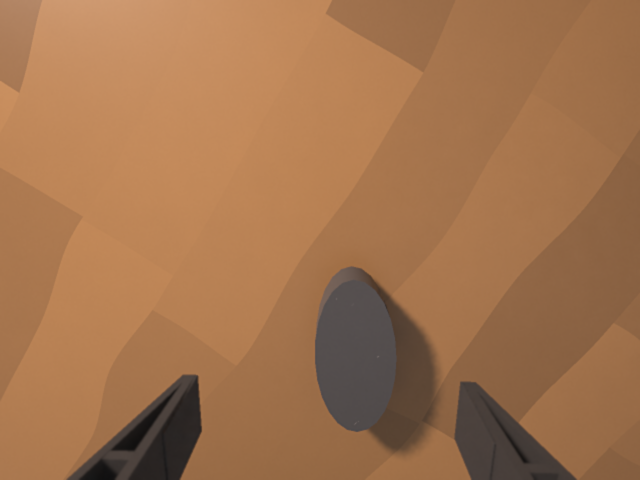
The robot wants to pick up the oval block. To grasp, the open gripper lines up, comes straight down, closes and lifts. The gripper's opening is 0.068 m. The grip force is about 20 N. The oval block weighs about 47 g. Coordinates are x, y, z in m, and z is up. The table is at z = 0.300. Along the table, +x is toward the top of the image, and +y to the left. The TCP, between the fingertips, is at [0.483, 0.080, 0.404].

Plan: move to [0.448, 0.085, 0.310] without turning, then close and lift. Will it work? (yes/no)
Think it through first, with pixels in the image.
Open fingertips: [252, 347] and [384, 350]
Their height above the table: 0.010 m
Way in: a finger hits the oval block at [386, 376].
Answer: no

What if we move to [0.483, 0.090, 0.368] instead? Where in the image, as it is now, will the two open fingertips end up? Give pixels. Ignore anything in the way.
[202, 338] and [395, 343]

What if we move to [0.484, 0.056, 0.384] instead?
[295, 361] and [515, 366]

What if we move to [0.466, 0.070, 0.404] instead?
[239, 459] and [487, 466]

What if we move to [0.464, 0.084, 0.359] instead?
[228, 373] and [405, 377]

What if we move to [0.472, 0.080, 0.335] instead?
[252, 326] and [406, 329]

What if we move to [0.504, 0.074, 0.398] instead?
[224, 323] and [479, 329]

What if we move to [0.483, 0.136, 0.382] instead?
[50, 356] and [258, 361]
